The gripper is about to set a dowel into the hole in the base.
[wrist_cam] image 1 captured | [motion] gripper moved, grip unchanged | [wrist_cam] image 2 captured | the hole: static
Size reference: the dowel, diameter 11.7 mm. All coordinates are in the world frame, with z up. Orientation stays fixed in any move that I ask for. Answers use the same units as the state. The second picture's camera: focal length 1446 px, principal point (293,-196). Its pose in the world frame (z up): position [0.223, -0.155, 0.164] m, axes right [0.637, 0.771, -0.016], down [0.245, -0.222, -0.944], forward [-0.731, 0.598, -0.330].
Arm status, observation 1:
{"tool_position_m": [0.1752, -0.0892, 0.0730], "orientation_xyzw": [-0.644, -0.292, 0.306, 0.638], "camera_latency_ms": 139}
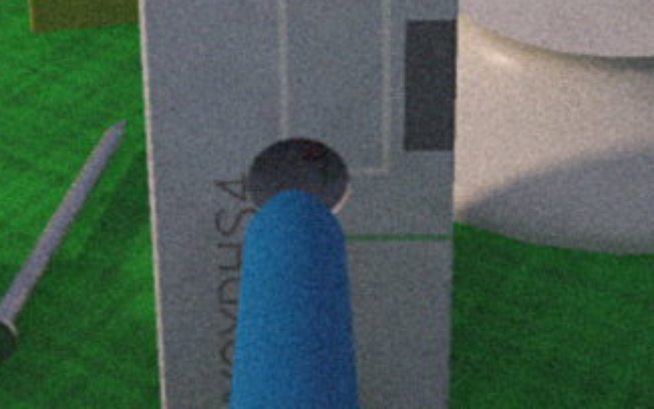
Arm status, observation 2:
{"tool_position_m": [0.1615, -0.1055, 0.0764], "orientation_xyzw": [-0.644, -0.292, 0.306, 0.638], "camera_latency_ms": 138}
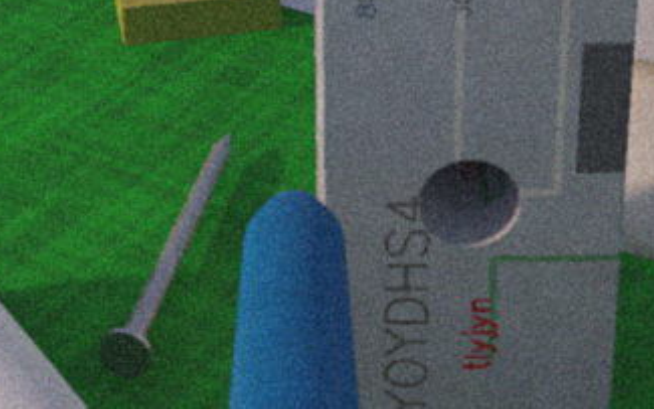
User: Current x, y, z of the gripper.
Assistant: [0.1615, -0.1055, 0.0764]
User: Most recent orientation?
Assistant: [-0.644, -0.292, 0.306, 0.638]
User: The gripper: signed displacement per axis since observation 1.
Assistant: [-0.0137, -0.0163, 0.0034]
